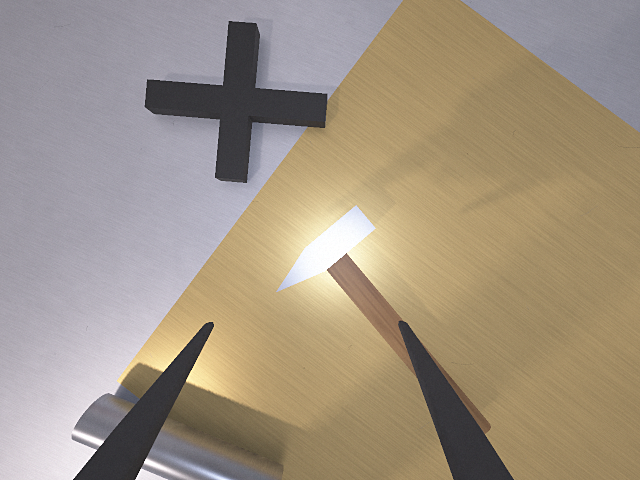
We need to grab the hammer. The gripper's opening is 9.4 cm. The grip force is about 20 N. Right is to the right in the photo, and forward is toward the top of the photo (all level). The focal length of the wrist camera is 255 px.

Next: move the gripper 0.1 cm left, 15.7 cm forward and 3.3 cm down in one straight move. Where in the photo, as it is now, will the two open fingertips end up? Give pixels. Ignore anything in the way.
[233, 61] and [381, 57]

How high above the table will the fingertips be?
3.4 cm

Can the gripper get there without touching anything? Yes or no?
Yes

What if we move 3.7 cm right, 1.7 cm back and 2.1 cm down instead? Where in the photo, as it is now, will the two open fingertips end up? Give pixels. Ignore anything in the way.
[290, 341] and [451, 341]
